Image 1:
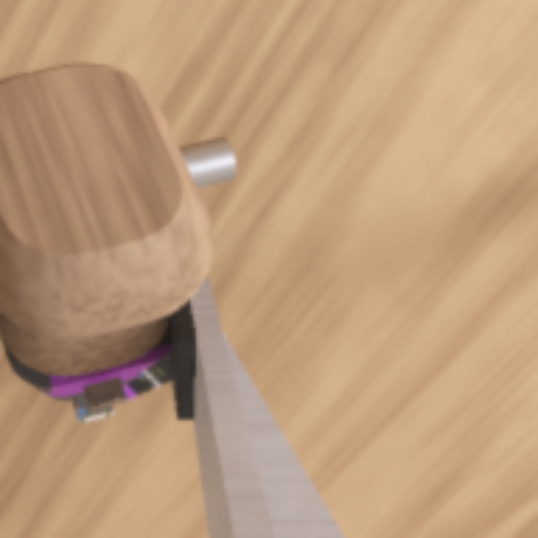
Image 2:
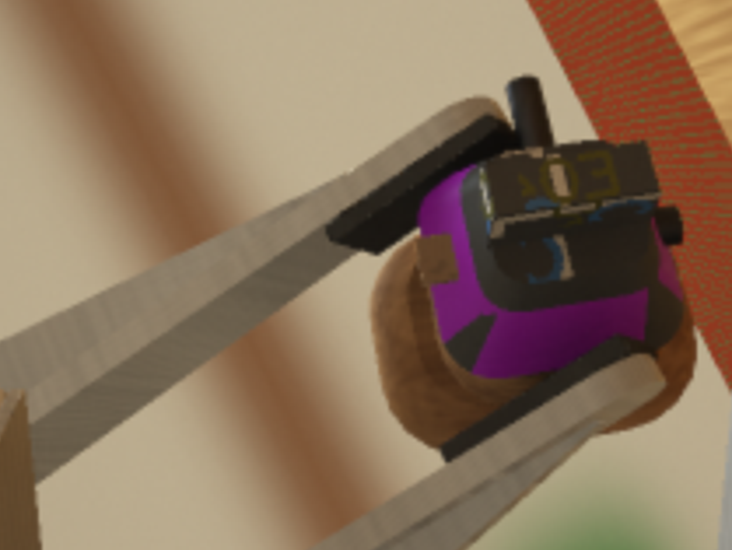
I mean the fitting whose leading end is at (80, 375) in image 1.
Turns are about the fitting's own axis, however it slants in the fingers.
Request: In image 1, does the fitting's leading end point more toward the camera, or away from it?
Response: away
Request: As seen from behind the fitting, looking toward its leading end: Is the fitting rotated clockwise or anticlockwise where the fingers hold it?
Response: anticlockwise
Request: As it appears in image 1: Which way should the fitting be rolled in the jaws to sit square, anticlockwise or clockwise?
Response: clockwise
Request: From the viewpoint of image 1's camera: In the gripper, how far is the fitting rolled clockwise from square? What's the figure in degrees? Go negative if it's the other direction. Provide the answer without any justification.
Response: -16.7
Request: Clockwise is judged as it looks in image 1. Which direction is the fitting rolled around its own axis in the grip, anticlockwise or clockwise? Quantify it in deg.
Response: anticlockwise, 16.7°
